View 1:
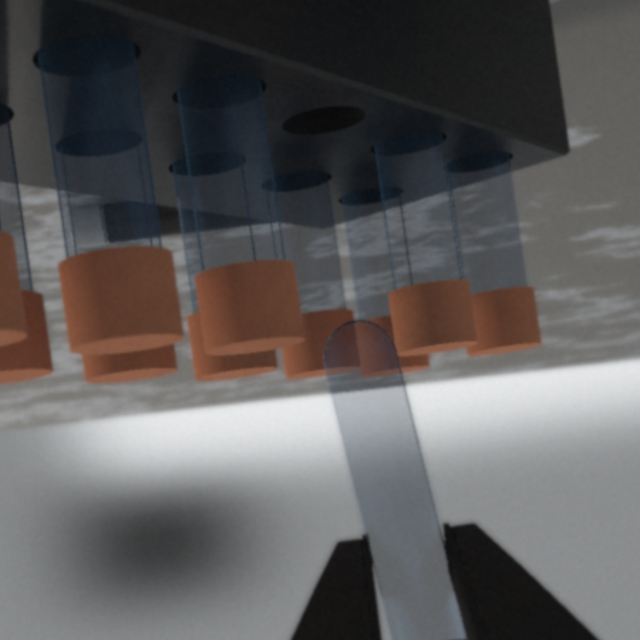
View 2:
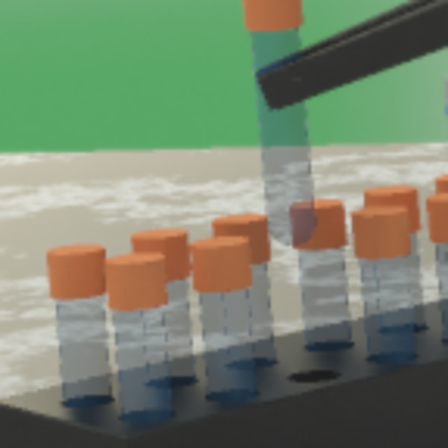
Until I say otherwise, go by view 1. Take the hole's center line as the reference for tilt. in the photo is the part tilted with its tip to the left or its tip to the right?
left

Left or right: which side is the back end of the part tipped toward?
Right

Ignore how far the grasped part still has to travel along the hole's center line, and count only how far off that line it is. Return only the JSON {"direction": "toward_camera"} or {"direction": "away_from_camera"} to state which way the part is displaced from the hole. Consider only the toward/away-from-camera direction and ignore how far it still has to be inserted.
{"direction": "away_from_camera"}

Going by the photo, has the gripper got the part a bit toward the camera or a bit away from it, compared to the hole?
A bit away from the camera, 2.0 mm.
